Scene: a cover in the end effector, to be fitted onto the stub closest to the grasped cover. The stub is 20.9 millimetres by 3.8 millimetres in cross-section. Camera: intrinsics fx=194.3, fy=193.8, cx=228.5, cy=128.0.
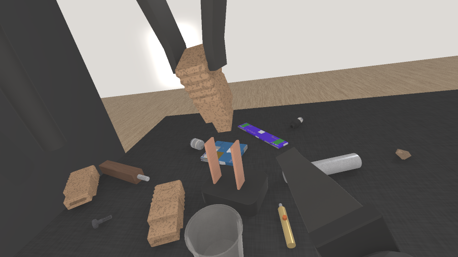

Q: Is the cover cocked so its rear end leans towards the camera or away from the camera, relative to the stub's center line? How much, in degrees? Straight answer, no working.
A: 21° towards
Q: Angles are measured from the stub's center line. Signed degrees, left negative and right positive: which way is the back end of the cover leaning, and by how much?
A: -12°
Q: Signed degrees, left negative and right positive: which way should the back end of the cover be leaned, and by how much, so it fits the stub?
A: +12°
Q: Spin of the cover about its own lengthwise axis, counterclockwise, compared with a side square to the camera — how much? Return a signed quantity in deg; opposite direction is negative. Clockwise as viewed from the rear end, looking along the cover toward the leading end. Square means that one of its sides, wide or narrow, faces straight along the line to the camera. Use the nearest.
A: -25
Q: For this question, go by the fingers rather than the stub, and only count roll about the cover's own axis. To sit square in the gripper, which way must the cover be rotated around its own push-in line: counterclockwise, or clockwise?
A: It must be rotated clockwise, by 16 degrees.
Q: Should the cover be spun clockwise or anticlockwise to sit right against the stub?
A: clockwise
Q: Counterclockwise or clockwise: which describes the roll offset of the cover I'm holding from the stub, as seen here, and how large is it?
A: Counterclockwise, 16°.
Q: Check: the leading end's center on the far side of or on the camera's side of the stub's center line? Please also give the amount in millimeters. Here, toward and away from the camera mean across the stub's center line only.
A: Hard to tell from this view: somewhere between 5.0 mm to the camera's side and 6.0 mm to the far side. A closer look or another angle would help.
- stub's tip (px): [234, 143]
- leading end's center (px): [226, 120]
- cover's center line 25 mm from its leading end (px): [218, 105]
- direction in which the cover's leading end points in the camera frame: [0.32, 0.63, 0.71]
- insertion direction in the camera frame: [0.15, 0.89, 0.43]
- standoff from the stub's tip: 33.4 mm
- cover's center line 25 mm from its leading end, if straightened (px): [222, 100]
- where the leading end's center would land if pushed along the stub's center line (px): [230, 145]
